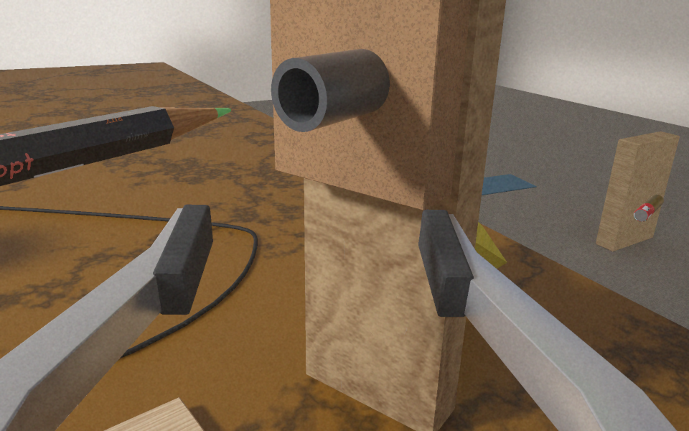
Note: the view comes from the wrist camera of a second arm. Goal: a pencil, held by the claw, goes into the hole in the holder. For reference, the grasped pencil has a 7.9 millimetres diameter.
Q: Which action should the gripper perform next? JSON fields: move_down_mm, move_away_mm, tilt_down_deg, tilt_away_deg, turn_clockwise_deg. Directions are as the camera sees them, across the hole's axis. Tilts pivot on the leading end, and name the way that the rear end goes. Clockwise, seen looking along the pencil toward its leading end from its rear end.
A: {"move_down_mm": 0.1, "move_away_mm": 0.7, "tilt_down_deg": 0, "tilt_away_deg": 0, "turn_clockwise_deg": 0}
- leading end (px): (229, 110)
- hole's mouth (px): (298, 95)
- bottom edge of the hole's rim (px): (304, 122)
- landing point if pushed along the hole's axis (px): (300, 94)
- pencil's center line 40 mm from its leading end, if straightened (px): (48, 149)
